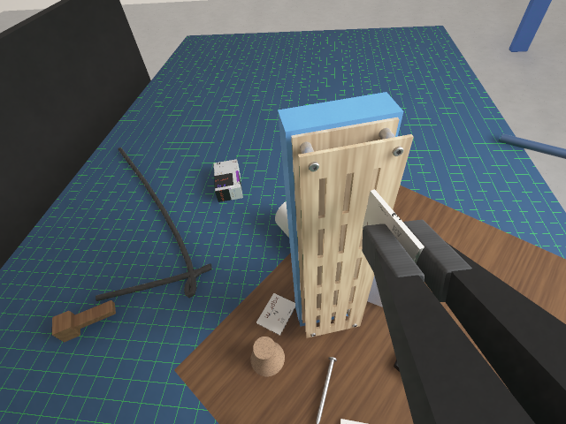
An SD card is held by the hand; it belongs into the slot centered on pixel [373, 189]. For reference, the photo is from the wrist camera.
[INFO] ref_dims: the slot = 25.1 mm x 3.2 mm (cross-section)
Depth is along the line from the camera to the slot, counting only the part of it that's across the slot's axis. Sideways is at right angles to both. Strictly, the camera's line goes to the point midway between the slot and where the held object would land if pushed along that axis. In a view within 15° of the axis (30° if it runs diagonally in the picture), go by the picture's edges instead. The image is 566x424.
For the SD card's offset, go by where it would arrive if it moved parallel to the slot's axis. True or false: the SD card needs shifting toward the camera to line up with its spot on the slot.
True
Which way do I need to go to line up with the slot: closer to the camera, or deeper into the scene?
Closer to the camera.
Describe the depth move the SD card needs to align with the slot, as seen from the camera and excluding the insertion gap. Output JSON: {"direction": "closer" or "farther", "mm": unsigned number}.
{"direction": "closer", "mm": 1.7}
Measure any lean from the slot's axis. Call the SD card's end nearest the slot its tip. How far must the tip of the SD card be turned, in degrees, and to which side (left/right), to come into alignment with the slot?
9 degrees, right
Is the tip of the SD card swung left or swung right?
It's swung left.
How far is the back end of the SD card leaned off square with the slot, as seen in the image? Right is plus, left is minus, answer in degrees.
9°
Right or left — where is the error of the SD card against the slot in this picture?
Left
